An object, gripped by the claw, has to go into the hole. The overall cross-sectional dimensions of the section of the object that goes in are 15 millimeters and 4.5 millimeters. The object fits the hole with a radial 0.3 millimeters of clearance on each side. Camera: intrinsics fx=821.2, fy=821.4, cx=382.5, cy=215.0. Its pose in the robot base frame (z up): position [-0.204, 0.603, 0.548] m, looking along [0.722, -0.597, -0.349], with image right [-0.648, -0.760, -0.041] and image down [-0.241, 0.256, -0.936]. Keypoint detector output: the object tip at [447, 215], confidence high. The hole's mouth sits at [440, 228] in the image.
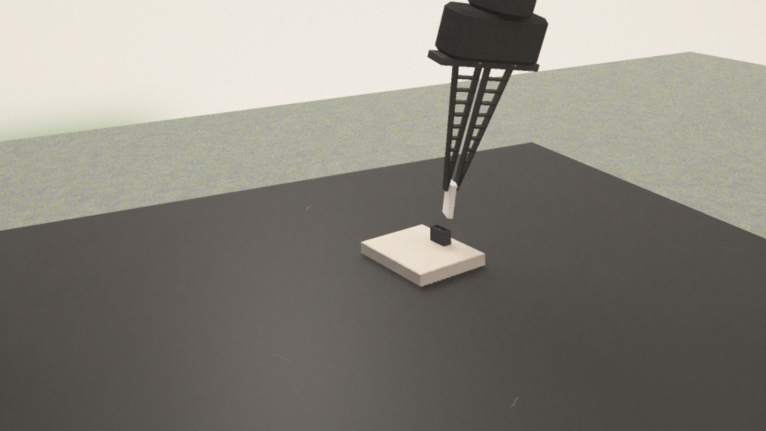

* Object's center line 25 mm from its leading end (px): [450, 186]
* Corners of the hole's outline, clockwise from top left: [432, 226], [437, 224], [448, 230], [443, 231]
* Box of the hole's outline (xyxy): [432, 224, 448, 231]
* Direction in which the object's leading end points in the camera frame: [-0.08, 0.93, 0.37]
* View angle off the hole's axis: 69°
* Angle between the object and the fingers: 8°
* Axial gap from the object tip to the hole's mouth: 9 mm
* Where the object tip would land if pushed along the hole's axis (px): [447, 225]
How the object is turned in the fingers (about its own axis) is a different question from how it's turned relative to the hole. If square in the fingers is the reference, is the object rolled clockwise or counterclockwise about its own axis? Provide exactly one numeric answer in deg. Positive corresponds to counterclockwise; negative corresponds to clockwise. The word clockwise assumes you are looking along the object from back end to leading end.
-18
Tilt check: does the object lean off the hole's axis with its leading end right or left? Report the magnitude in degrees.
Left, 7°
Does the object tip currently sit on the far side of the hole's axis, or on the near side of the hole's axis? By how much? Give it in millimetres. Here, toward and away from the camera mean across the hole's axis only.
Hard to tell from this view: probably between 1 mm to the far side and 11 mm to the far side. A closer look or another angle would help.
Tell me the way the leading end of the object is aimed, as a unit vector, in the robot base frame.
[0.09, 0.08, -0.99]
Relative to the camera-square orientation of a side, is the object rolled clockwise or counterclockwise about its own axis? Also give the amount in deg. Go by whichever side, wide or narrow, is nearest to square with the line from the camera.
Counterclockwise, 20°
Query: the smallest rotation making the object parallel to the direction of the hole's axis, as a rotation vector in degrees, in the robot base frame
[-5, 5, 0]
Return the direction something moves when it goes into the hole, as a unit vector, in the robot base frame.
[0.00, 0.00, -1.00]
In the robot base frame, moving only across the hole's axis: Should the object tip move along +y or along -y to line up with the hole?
+y
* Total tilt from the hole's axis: 7°
